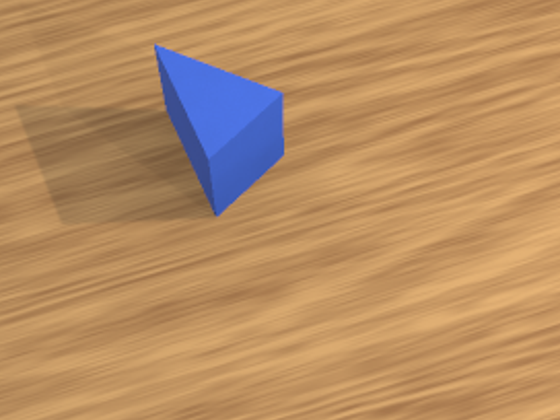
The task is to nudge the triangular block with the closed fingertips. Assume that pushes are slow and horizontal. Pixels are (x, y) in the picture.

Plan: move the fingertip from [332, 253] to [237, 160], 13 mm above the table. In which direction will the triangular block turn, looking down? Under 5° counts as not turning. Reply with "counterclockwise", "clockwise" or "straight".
straight
